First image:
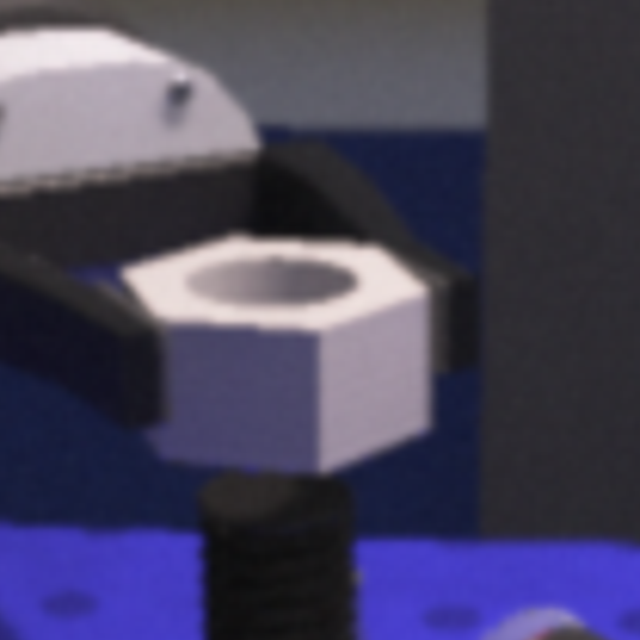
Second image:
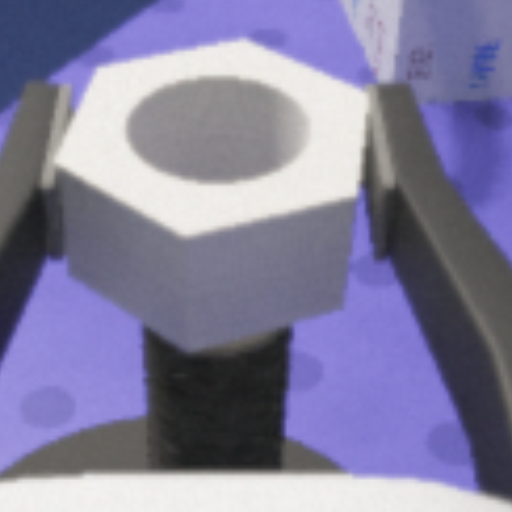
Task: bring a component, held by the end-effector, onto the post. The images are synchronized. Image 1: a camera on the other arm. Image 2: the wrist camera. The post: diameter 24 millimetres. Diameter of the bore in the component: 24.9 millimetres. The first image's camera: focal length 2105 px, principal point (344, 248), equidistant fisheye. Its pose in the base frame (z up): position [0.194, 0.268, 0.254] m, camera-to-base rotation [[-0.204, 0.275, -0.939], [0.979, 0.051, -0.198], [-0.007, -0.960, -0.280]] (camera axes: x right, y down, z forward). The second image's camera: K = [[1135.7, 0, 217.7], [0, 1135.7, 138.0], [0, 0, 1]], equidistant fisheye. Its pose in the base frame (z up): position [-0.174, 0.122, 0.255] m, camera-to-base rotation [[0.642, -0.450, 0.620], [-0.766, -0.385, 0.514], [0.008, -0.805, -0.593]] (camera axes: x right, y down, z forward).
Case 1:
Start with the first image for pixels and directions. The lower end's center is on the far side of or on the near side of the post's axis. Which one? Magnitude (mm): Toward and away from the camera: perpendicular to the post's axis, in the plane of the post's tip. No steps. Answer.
0.2 mm to the far side
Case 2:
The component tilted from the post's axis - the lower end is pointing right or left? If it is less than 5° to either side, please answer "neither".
neither
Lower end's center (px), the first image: (274, 418)
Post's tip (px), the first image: (275, 491)
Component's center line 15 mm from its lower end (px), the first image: (273, 318)
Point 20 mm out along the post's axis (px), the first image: (273, 360)
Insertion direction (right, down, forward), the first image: [0.01, 0.96, 0.28]
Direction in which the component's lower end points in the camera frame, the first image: [0.00, 0.96, 0.28]
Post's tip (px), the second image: (217, 296)
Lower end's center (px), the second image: (217, 241)
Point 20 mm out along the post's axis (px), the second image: (218, 193)
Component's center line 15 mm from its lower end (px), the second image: (217, 158)
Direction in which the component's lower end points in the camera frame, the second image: [0.00, 0.81, 0.59]
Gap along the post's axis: 11.1 mm
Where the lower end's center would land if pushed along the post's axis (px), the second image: (217, 297)
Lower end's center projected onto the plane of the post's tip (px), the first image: (275, 491)
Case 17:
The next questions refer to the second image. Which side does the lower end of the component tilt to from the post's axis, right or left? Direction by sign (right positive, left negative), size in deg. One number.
0.4
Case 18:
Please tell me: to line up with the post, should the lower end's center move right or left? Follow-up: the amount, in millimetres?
0.1 mm right
